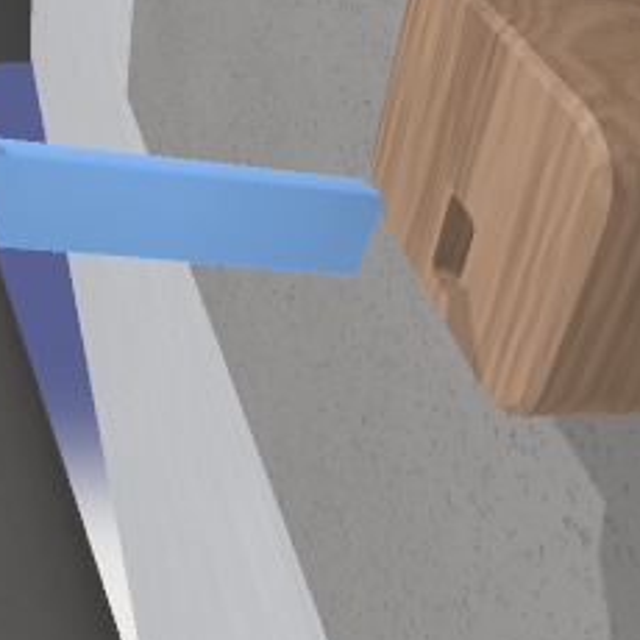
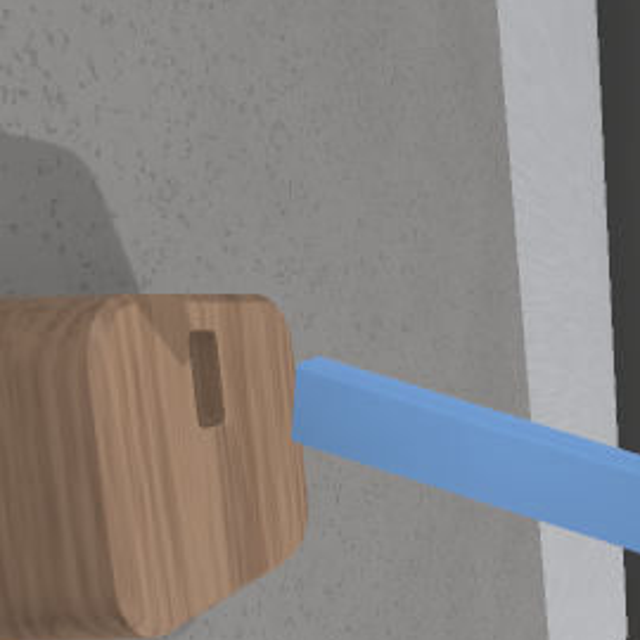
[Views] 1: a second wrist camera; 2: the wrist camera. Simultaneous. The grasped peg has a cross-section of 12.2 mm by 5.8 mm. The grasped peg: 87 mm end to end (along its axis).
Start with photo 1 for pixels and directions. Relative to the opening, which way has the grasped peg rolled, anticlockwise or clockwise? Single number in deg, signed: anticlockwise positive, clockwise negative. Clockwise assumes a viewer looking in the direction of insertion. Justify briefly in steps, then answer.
Across its tip, its midline runs from (340, 266) to (371, 186)
Matched to the opening, that would run from (335, 261) to (376, 191)
So it's rolled about 12° anticlockwise
Answer: 12
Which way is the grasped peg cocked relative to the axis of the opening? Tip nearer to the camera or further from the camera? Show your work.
If it were straight, the grasped peg would be seen about 69° from end-on
It's seen about 49° from end-on
Its tail end leans 69 - 49 = 20° nearer to the camera, so its tip points further from the camera
Answer: further
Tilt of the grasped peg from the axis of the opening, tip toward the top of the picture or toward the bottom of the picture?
down
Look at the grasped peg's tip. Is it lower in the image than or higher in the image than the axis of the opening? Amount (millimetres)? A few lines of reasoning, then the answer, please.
Tip at (355, 227), opening at (452, 247)
Gap along the axis ≈ 13.4 mm
Pushed straight in, it lands at (455, 224)
Its miss has a component of 23.4 px toward the top of the picture
Scale that way ≈ 7.58 px/mm
Offset = 23.4 / 7.58 = 3.1 mm
Answer: 3.1 mm higher
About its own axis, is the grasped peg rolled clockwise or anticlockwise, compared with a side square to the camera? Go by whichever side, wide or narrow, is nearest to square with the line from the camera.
clockwise
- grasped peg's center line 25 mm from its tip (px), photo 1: (195, 211)
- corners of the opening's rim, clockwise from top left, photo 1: (452, 189), (476, 225), (452, 305), (430, 267)
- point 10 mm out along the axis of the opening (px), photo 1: (378, 249)
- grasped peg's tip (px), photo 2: (307, 398)
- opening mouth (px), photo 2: (207, 378)
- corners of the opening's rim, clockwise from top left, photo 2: (187, 330), (215, 328), (226, 423), (198, 430)
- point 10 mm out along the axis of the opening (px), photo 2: (278, 376)
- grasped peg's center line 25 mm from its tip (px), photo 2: (465, 448)
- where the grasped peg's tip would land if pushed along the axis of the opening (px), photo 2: (212, 402)
